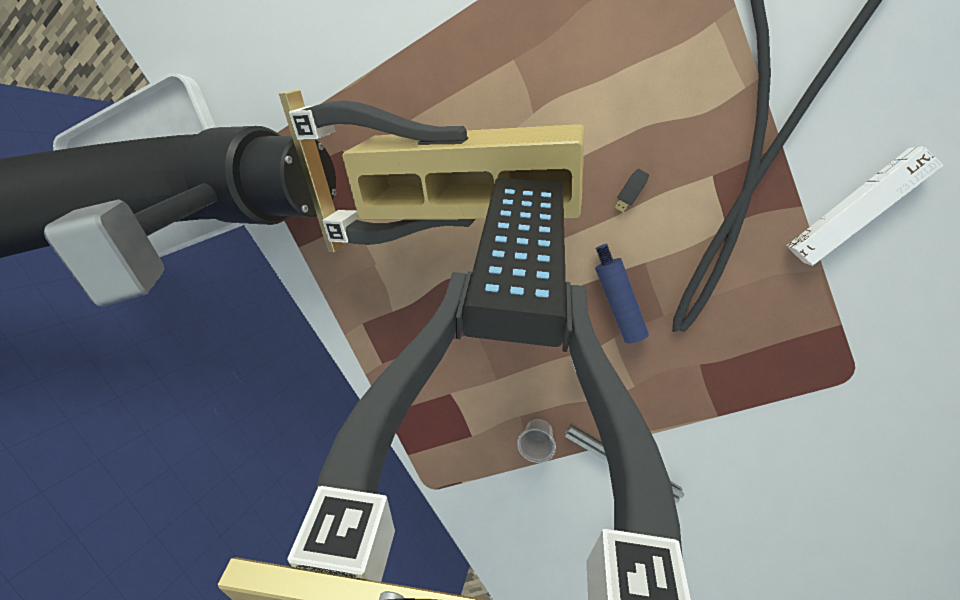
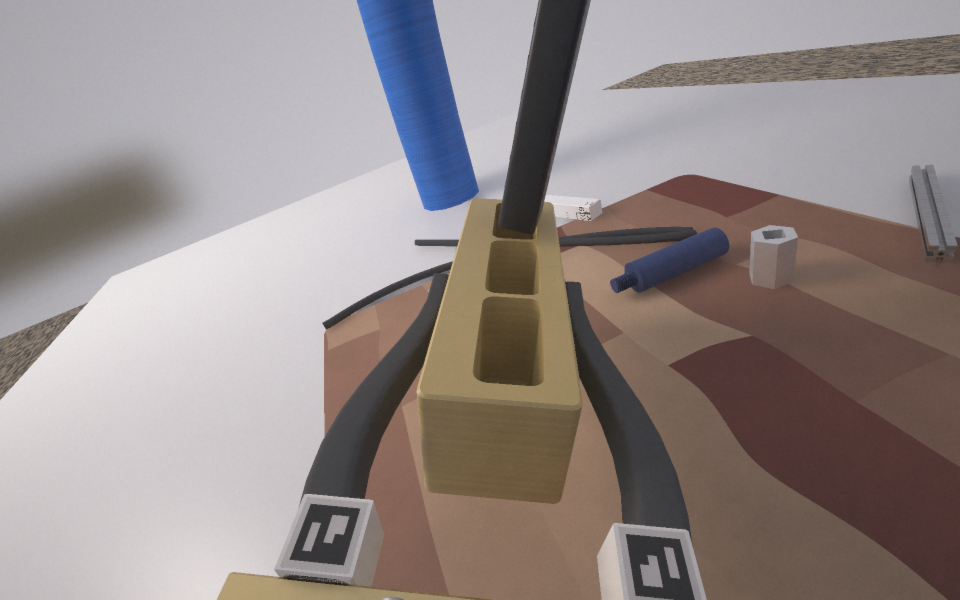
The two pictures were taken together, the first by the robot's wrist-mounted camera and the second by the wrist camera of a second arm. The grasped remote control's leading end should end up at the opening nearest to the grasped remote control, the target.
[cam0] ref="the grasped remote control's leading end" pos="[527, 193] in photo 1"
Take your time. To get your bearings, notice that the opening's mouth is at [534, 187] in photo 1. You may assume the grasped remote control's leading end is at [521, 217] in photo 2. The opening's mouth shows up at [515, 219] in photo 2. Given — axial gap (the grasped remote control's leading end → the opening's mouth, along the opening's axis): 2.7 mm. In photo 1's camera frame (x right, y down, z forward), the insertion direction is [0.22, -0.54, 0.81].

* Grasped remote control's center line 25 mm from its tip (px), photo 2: [532, 164]
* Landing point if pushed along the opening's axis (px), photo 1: [528, 192]
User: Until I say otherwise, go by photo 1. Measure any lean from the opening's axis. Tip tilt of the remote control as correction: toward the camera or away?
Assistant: As correction, the tip should be tilted 5° away from the camera.
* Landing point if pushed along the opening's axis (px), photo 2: [521, 222]
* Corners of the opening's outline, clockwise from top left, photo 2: [496, 202], [535, 204], [537, 240], [491, 237]
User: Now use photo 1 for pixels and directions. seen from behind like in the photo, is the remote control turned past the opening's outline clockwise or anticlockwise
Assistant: clockwise
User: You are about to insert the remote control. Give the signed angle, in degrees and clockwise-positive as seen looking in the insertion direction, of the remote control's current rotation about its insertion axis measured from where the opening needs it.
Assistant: +8°
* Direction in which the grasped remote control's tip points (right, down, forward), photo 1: [0.13, -0.64, 0.76]
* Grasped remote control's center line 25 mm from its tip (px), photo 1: [525, 214]
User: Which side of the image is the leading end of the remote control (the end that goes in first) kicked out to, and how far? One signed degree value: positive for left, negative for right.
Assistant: 7°
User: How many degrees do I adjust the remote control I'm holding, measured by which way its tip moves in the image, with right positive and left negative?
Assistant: 7°
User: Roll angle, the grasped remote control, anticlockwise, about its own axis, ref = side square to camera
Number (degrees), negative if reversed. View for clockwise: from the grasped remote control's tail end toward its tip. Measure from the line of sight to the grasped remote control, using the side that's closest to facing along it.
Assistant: 0
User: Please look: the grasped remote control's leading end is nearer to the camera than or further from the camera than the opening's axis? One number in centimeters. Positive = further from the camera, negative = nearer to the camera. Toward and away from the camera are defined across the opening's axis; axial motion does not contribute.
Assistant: 0.39
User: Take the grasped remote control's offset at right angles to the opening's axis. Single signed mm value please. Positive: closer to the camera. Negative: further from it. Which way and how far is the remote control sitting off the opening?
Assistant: -3.9
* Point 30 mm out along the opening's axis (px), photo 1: [527, 206]
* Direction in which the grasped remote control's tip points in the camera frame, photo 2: [-0.15, 0.85, 0.50]
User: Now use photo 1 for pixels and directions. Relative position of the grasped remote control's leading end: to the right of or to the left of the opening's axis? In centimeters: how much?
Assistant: 0.23 cm left
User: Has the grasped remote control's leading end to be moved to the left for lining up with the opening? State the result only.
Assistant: No
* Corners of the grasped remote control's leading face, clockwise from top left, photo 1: [495, 177], [563, 183], [559, 209], [493, 203]
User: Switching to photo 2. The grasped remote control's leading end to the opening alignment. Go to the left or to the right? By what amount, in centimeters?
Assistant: 0.28 cm left
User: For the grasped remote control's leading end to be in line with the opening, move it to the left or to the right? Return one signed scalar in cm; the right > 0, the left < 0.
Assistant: -0.28
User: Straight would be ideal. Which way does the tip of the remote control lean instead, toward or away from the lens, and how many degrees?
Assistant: Toward the lens, 4°
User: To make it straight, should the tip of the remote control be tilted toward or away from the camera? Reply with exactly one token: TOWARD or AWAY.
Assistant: AWAY
